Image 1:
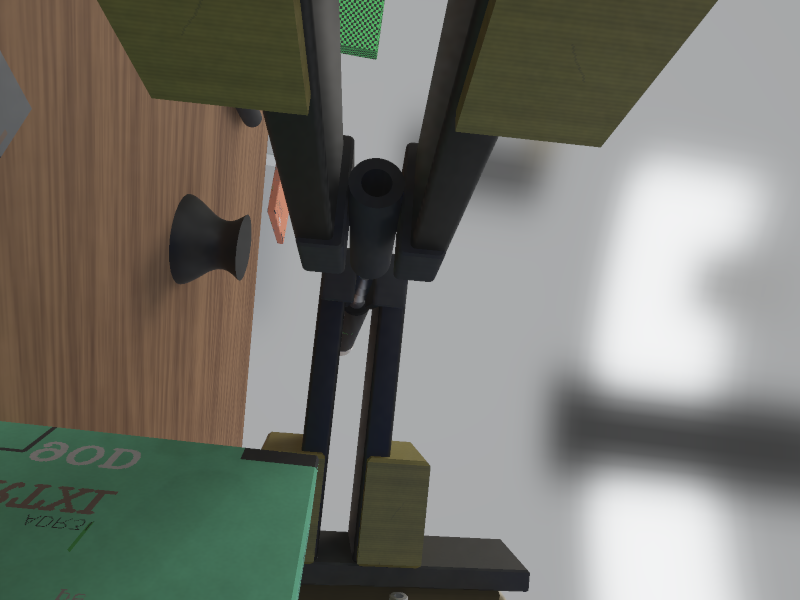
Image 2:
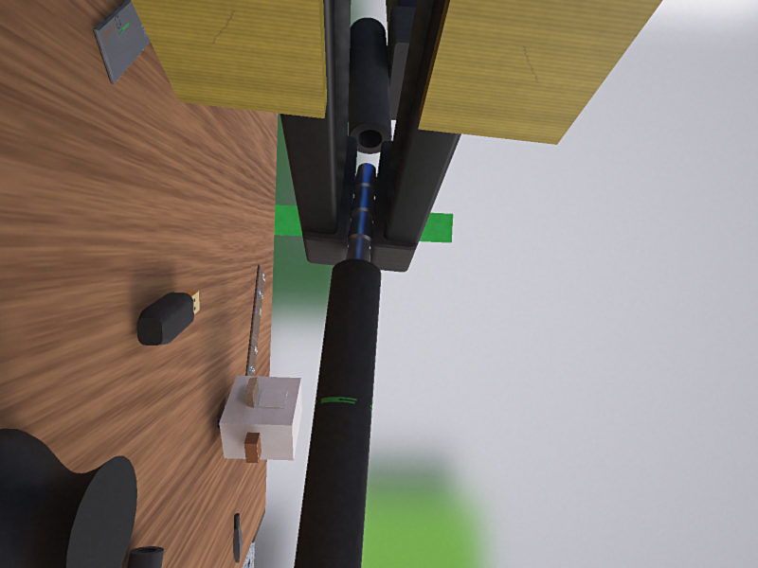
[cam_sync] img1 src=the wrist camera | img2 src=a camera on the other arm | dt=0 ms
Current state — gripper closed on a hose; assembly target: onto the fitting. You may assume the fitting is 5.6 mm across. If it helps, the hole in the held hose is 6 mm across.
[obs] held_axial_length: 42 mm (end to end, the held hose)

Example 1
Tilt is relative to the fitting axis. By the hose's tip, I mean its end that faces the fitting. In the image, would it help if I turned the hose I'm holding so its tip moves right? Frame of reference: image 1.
No

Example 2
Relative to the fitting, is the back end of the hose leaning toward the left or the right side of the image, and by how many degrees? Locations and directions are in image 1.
Toward the left side, 5 degrees

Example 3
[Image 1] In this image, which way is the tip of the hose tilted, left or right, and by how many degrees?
Right, 5 degrees
